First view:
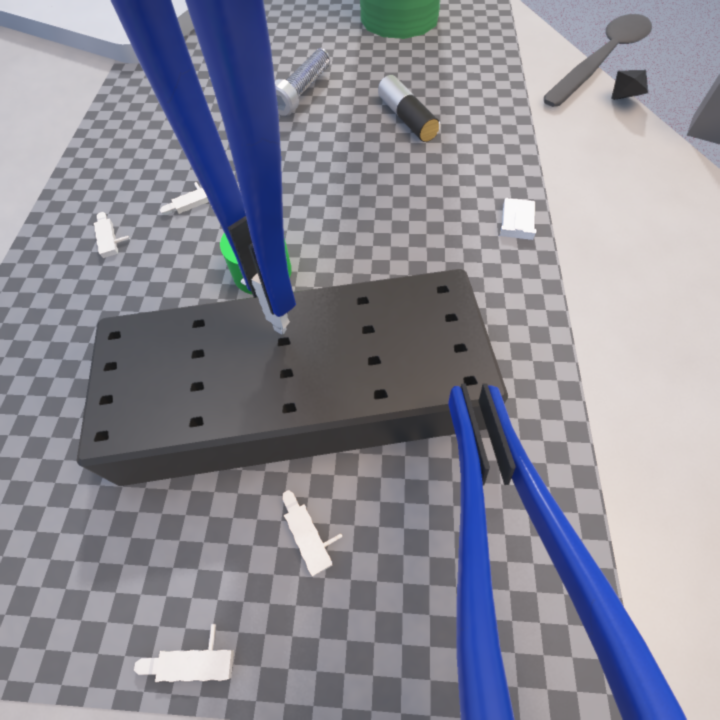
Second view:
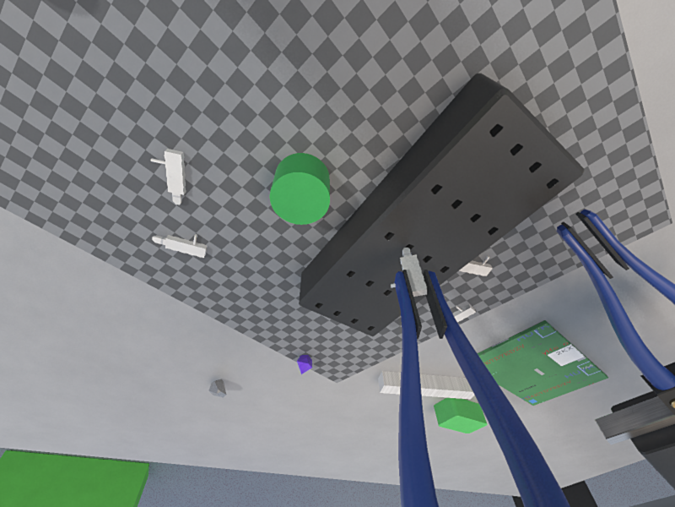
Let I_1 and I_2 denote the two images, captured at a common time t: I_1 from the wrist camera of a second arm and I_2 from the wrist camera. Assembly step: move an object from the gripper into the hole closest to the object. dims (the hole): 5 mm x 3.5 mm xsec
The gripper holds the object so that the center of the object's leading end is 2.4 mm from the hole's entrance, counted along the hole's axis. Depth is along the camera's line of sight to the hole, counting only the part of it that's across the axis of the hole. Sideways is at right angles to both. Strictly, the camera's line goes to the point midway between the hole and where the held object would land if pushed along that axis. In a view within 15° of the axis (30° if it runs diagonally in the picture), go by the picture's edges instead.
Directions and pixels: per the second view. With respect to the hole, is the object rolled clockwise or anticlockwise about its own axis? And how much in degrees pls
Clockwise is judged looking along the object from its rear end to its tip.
clockwise, 41°
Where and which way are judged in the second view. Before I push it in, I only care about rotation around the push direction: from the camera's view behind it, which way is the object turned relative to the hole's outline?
Clockwise
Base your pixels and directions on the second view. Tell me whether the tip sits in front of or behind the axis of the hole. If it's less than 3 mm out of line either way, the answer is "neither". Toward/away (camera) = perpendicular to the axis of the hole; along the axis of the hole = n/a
neither
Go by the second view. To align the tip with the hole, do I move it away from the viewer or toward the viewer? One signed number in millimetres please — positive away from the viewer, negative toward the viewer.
2.1
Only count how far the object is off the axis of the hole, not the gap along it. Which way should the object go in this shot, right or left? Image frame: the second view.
It should go right.
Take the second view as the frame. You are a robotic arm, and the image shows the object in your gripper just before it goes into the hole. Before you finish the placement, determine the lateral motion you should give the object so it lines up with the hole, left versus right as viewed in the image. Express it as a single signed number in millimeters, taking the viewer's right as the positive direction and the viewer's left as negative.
+1.6 mm
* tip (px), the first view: (281, 332)
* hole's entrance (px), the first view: (283, 341)
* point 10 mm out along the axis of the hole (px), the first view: (278, 327)
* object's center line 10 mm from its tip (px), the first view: (276, 317)
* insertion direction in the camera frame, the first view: [0.03, 0.49, 0.87]
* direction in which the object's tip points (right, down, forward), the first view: [0.04, 0.49, 0.87]
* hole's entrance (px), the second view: (408, 247)
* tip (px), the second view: (405, 248)
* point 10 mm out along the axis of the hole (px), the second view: (412, 260)
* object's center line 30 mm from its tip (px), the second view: (417, 291)
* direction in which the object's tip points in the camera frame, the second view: [-0.02, -0.65, 0.76]
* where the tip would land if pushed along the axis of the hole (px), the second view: (404, 245)
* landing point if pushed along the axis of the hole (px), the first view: (282, 335)
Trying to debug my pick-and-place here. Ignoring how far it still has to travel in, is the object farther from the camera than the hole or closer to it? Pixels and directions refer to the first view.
Farther
